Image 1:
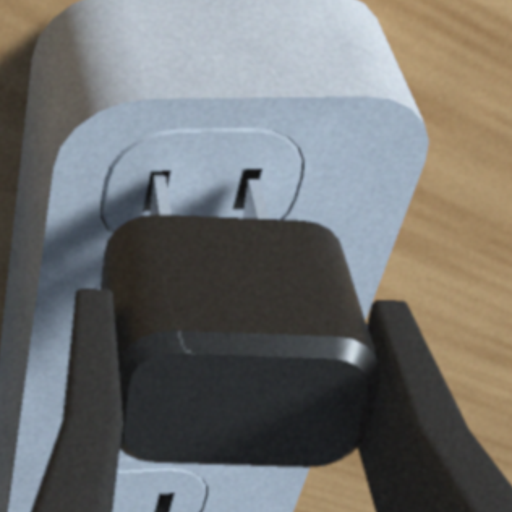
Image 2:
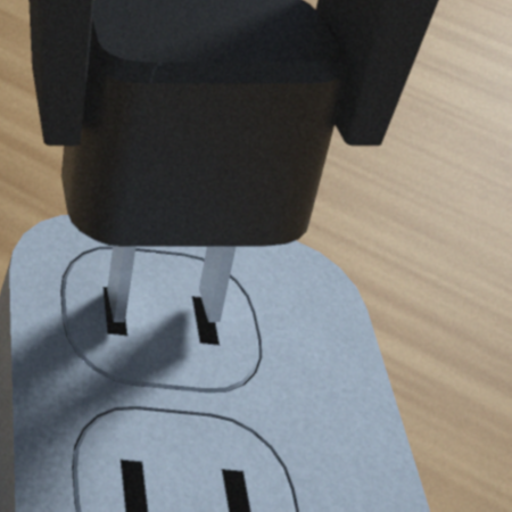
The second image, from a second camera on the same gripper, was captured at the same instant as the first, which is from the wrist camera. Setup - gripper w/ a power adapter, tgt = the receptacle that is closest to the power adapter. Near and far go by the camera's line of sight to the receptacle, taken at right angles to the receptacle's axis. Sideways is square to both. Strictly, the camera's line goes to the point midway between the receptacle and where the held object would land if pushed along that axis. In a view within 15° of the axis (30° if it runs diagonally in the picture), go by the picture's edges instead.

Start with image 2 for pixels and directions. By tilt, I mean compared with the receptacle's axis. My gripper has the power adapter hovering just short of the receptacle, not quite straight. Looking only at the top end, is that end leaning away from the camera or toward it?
Away from the camera.
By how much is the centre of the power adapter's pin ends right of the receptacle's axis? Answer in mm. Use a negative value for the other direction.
0
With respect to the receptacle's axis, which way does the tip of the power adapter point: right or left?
Right
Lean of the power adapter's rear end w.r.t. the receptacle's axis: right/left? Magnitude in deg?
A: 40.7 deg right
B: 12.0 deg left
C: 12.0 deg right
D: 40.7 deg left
B
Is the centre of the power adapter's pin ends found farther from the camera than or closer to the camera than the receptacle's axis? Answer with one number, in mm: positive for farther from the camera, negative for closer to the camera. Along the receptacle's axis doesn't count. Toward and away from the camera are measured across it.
0
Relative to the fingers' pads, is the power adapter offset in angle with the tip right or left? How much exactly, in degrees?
0.0 deg
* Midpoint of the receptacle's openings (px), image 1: x=202, y=190
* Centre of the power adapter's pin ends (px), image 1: x=204, y=196
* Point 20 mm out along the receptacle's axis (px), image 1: x=233, y=299
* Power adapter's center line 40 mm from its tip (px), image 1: x=239, y=386
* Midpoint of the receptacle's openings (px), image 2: x=160, y=315
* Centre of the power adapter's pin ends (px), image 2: x=162, y=307
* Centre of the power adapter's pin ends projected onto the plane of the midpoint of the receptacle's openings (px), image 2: x=159, y=313
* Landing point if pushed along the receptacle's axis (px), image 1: x=201, y=188
